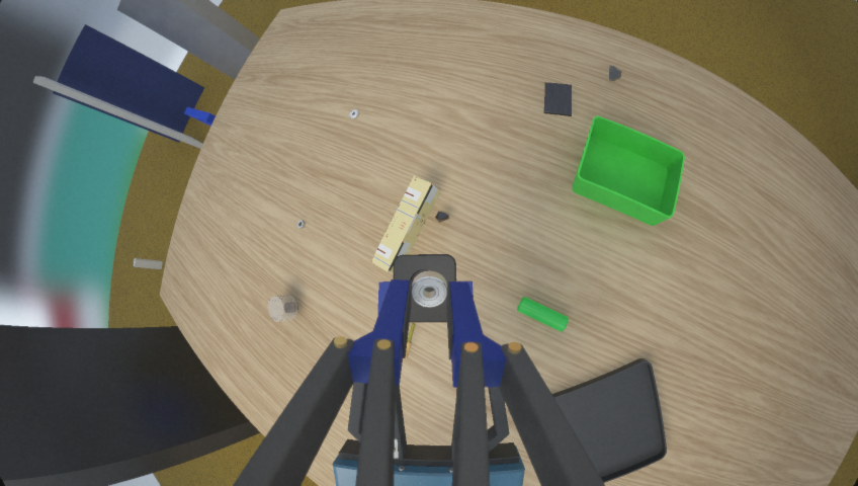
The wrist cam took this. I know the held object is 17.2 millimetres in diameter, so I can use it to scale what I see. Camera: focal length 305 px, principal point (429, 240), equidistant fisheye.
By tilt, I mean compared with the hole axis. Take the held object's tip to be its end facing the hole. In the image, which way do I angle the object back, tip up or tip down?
Tip down

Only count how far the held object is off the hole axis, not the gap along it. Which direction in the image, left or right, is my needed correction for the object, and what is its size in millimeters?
Left, 5.5 mm

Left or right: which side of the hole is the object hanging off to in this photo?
right
